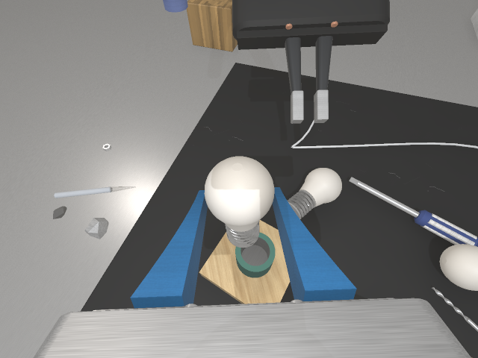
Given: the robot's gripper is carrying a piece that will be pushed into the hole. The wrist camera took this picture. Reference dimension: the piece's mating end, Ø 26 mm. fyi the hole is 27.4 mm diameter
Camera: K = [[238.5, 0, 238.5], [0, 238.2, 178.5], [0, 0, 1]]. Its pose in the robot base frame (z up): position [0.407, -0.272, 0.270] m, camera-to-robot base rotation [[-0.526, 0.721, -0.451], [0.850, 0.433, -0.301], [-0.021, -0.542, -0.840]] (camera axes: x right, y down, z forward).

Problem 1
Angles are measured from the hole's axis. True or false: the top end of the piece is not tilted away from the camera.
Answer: False
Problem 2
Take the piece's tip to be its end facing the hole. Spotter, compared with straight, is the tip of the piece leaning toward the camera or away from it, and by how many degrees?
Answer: Toward the camera, 8°
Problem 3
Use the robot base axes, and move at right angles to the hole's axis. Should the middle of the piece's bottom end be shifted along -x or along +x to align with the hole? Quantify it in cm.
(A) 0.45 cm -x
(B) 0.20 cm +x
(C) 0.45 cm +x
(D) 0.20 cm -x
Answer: A
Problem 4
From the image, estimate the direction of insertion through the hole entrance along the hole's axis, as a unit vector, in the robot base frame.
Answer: [0.00, 0.00, -1.00]
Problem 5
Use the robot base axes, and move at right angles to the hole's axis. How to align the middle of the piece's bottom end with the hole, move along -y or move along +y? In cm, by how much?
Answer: +y, 1.02 cm
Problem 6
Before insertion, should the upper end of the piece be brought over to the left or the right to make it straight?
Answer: right
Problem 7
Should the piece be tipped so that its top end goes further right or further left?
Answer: right
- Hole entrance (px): [255, 250]
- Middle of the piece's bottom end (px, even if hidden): [243, 233]
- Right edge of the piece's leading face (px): [258, 233]
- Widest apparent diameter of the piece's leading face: 30 px
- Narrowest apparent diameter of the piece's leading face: 27 px
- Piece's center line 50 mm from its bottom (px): [239, 194]
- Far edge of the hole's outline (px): [255, 236]
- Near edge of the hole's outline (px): [254, 265]
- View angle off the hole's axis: 16°
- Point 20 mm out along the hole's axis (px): [256, 244]
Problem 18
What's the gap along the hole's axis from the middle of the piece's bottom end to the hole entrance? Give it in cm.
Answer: Can't tell exactly at this size: probably 3.80 to 6.30 cm. A closer look would help.
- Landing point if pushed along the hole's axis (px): [243, 249]
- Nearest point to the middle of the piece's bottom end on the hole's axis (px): [257, 235]
